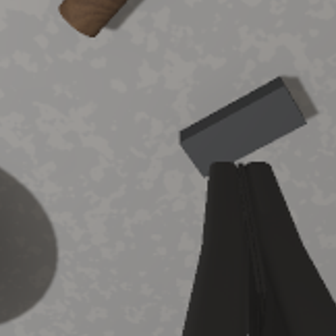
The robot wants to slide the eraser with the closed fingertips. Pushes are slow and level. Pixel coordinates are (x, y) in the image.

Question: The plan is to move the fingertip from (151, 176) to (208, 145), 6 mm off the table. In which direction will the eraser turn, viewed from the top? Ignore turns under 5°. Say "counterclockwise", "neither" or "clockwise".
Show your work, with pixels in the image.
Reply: In the image, it goes mostly right.
The center of mass is at (241, 127).
The push's line passes through the center of mass.
Pushing right, through the center of mass, slides it with almost no turn.
Answer: neither
